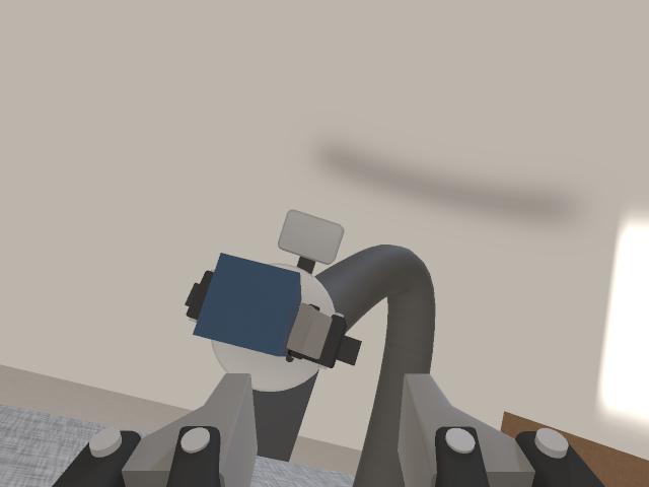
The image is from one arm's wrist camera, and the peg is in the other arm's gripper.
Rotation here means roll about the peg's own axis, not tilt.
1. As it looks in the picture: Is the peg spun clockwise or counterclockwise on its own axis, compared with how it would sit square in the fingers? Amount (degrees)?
5 deg counterclockwise

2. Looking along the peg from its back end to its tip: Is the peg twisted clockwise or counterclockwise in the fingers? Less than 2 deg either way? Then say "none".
clockwise
